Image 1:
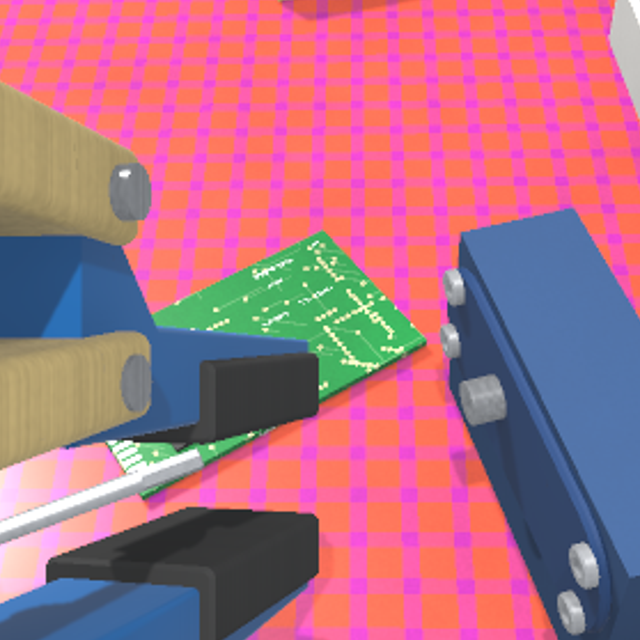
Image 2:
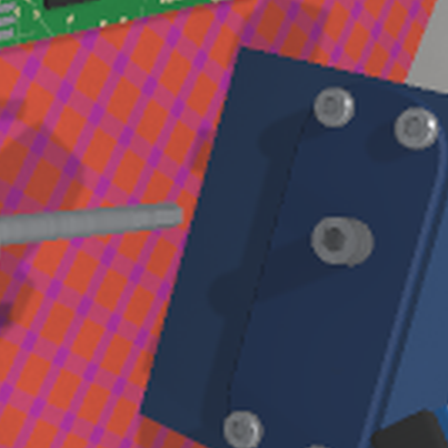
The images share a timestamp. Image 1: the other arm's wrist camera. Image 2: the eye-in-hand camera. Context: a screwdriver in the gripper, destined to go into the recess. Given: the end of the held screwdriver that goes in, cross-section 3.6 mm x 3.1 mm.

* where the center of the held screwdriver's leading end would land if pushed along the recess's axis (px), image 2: (342, 236)
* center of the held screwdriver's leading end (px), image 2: (174, 214)
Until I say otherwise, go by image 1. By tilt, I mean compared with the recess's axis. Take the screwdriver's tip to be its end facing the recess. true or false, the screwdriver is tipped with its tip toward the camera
false
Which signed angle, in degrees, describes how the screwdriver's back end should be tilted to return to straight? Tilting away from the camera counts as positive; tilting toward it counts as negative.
+4°
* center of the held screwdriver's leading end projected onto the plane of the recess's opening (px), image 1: (465, 394)
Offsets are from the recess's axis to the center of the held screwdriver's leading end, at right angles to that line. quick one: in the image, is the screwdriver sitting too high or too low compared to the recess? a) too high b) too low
a
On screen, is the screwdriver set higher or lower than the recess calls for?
higher
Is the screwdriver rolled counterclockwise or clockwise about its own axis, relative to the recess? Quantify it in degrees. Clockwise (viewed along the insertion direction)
Can't tell exactly from this view: probably between 14° clockwise and 21° counterclockwise. A closer look or another angle would help.
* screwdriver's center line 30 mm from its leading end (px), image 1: (15, 526)
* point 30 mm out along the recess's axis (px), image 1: (289, 446)
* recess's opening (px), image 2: (333, 239)
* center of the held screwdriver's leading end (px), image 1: (200, 458)
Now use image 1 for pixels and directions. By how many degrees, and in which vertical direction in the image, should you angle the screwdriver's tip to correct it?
7° down
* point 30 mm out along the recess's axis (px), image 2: (224, 226)
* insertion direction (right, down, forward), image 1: [0.97, -0.22, 0.14]
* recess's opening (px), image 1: (467, 403)
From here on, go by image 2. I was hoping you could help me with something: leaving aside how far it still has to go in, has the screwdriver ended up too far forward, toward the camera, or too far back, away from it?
forward
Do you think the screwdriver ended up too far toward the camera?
Yes
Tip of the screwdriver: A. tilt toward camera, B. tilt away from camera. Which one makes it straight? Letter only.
B
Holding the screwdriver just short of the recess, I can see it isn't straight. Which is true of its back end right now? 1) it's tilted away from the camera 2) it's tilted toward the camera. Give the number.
1
